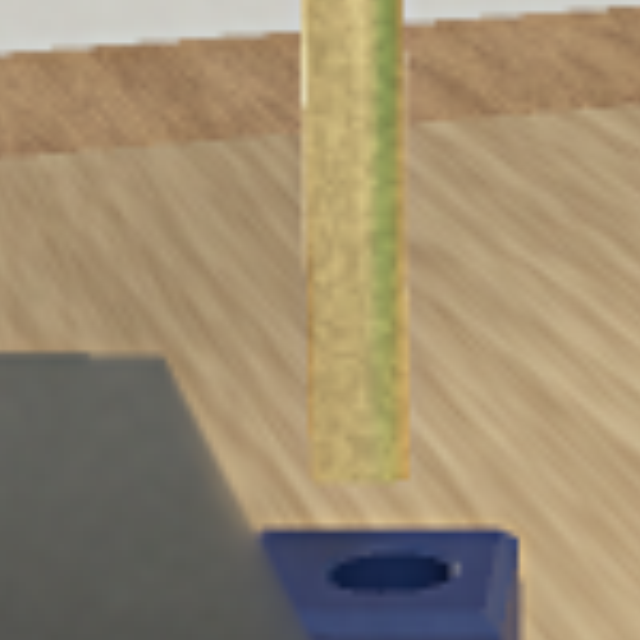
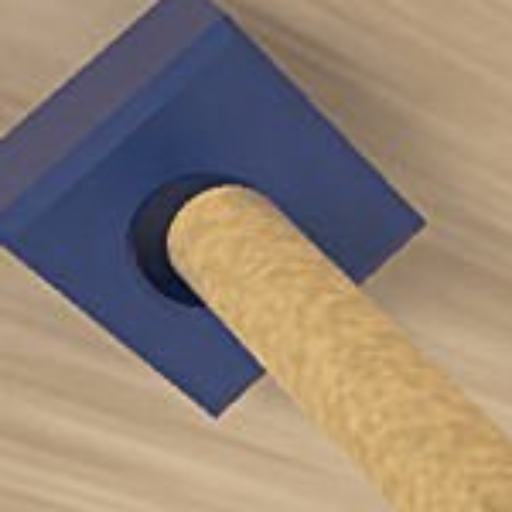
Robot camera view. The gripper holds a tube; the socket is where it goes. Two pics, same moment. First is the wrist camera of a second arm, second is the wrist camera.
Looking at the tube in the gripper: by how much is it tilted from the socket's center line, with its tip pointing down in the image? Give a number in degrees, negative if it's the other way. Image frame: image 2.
-13
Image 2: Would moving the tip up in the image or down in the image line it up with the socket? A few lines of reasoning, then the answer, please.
Tip at (225, 238), socket at (209, 246)
Gap along the axis ≈ 11.3 mm
Pushed straight in, it lands at (197, 203)
Its miss has a component of 44.6 px up in the image
Scale that way ≈ 10.01 px/mm
Offset = 44.6 / 10.01 = 4.5 mm
Answer: Down
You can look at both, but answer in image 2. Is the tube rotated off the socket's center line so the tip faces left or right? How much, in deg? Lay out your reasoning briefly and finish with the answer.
Tip at (225, 238)
30 mm back along its center line: (385, 404)
If it were straight, that would be at (318, 349)
The difference has a component of 57.5 px right
At about 12.68 px/mm, that's 57.5 / 12.68 = 4.5 mm
Its rear end leans asin(4.5 / 30) = 9° that way, so its tip points left
Answer: Left, 9 degrees
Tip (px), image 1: (360, 479)
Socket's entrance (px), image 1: (390, 567)
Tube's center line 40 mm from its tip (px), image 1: (353, 86)
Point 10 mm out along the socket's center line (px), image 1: (386, 479)
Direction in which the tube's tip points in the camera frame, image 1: [0.01, 0.99, 0.15]
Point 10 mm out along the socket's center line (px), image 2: (234, 278)
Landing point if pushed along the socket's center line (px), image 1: (364, 580)
